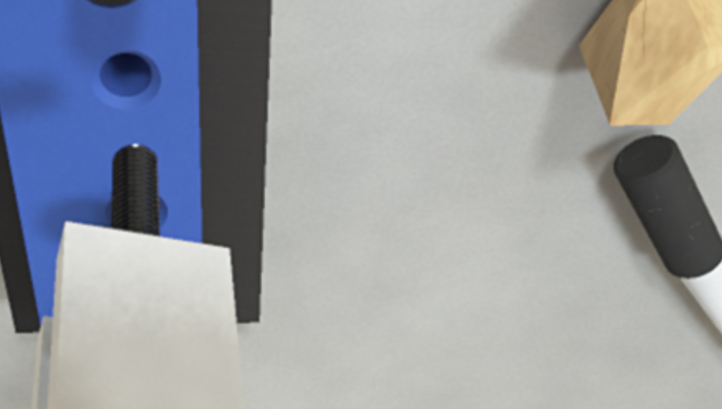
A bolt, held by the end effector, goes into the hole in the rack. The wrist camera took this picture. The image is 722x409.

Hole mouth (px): [125, 80]
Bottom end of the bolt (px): [134, 161]
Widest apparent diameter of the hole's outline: 53 px
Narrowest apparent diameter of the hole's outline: 44 px
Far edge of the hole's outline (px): [126, 102]
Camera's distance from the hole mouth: 14.9 cm
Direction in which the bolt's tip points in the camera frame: [-0.02, -0.74, 0.68]
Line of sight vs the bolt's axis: 39°
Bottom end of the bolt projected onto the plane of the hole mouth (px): [134, 81]
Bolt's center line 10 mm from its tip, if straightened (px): [135, 213]
